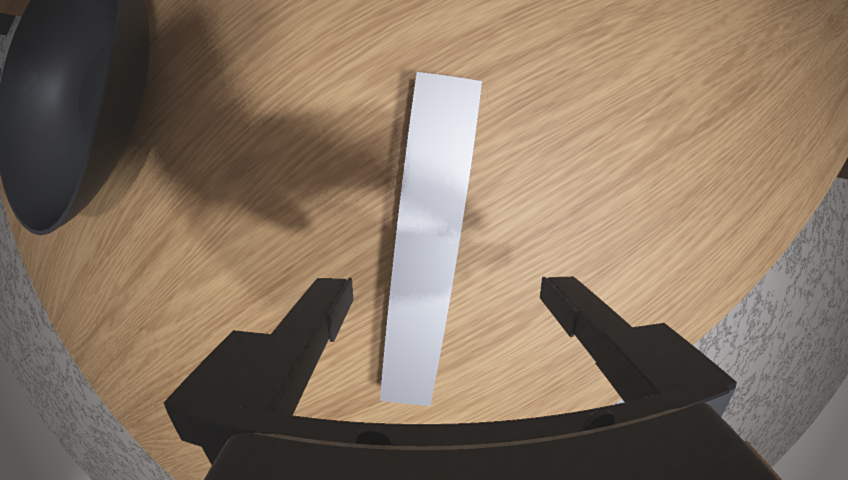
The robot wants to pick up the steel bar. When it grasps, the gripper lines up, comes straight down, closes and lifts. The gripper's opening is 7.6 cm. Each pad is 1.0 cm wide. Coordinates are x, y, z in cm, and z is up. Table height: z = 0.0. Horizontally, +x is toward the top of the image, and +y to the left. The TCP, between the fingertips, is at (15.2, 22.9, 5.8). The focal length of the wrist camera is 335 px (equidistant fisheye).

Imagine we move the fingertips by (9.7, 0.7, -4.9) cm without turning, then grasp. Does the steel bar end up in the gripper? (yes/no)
no

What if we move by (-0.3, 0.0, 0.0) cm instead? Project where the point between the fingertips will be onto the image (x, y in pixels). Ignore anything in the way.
(448, 295)

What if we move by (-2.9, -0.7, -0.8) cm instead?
(460, 341)

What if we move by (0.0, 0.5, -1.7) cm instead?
(433, 275)
